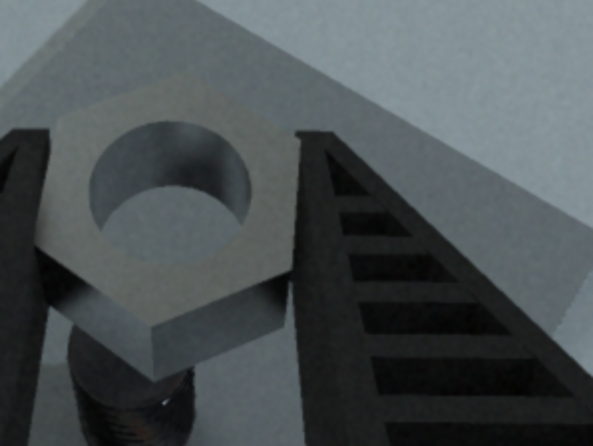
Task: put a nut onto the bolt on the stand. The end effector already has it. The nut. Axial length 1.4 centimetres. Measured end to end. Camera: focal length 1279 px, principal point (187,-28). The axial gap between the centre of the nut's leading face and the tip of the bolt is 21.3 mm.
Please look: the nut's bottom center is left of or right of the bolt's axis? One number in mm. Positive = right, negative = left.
5
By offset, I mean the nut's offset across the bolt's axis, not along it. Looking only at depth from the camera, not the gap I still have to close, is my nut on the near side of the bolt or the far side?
It's on the far side.
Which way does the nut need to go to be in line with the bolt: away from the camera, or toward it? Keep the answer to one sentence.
It needs to go toward the camera.
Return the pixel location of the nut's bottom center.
(171,252)
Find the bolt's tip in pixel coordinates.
(130,343)
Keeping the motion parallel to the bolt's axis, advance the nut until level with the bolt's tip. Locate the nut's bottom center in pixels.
(174,333)
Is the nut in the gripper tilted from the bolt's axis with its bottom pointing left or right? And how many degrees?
0°
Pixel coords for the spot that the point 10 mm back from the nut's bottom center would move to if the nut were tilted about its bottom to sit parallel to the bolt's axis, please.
(170,207)
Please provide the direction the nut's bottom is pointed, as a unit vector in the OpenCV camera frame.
[0.00, 0.64, 0.77]
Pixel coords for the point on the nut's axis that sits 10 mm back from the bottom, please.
(170,207)
